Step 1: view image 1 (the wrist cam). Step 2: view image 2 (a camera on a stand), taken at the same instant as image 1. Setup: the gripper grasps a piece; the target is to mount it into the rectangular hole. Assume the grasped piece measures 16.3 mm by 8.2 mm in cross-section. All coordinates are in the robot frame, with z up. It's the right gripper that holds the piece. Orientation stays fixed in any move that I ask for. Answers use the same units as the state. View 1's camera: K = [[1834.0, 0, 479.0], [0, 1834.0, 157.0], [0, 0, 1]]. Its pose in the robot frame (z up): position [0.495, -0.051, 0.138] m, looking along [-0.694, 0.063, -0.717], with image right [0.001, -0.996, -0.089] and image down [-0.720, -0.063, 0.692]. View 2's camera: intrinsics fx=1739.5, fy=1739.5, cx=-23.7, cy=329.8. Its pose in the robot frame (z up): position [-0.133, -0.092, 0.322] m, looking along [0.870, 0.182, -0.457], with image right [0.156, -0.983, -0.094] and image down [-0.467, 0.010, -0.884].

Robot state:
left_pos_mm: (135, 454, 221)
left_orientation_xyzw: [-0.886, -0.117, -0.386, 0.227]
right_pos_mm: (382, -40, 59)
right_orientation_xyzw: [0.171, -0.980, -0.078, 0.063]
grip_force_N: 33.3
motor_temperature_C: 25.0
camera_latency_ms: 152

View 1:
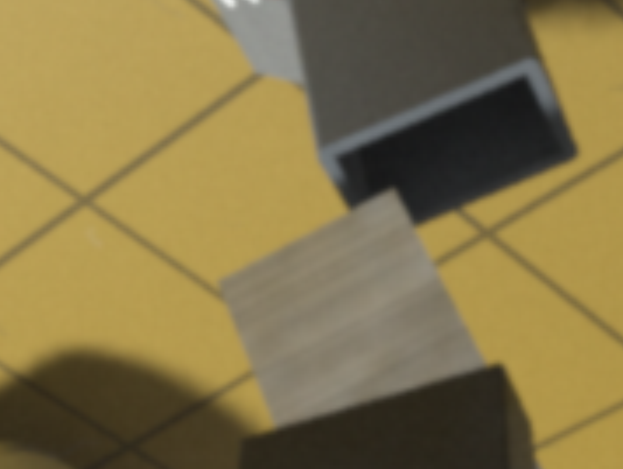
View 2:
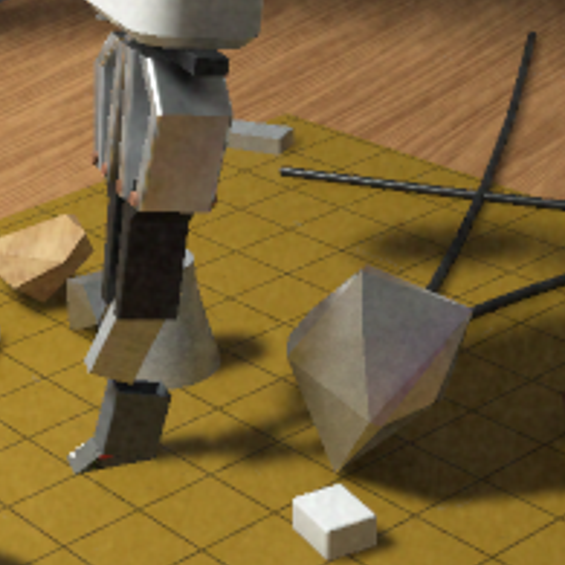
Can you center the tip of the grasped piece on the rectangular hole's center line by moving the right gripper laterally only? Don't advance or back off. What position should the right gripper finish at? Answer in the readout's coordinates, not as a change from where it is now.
(388, -51, 55)
